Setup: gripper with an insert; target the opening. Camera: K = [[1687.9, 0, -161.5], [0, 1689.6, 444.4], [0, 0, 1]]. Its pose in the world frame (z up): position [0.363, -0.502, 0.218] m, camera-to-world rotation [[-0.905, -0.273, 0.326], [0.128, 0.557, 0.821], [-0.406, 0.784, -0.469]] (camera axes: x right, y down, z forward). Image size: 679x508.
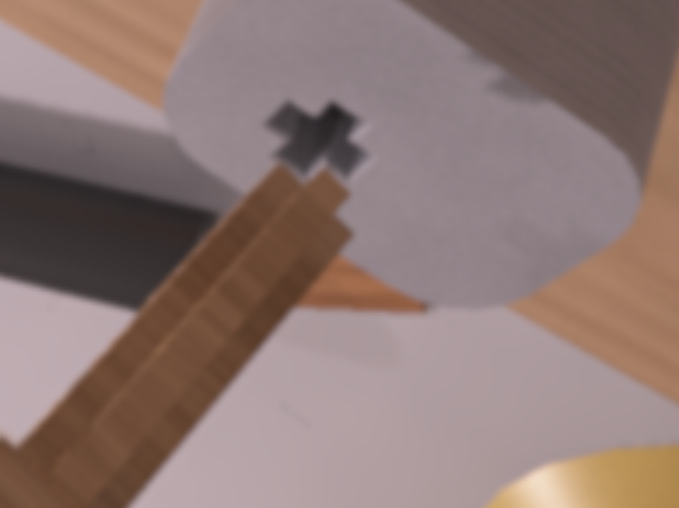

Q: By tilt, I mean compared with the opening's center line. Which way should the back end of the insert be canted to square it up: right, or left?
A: It should be canted right.
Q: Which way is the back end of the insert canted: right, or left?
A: It's canted left.
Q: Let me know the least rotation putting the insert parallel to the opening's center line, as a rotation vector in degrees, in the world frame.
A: [-12, -12, 0]
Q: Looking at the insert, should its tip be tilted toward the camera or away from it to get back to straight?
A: toward
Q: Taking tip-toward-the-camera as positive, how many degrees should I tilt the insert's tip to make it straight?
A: 10 degrees
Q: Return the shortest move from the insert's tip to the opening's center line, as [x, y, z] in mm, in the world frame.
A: [2.1, 4.6, 0.0]
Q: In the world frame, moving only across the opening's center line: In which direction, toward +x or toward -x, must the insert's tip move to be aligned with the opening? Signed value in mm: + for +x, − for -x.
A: +2.1
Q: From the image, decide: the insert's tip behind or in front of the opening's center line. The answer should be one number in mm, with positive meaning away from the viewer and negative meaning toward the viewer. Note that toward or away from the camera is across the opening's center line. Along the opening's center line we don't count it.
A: -4.9
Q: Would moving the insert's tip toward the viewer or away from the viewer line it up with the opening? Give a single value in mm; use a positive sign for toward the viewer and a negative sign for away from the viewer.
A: -4.9
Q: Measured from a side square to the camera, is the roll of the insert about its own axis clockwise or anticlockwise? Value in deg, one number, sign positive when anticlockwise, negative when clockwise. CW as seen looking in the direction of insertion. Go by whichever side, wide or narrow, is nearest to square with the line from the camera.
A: -6
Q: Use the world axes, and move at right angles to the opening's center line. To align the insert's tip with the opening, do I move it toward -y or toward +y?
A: +y
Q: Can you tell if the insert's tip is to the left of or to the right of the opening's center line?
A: Right
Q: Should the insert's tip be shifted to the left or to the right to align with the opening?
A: Left
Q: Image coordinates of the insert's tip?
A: [307, 206]
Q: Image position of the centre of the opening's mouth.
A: [318, 141]
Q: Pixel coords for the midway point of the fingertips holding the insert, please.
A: [3, 486]
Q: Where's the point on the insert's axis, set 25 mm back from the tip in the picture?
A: [201, 328]
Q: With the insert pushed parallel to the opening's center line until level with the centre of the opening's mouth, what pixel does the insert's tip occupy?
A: [341, 117]
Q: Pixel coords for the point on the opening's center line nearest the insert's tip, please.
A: [284, 229]
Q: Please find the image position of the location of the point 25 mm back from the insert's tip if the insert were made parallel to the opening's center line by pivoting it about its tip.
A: [242, 376]
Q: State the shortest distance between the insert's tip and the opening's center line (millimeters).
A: 5.1
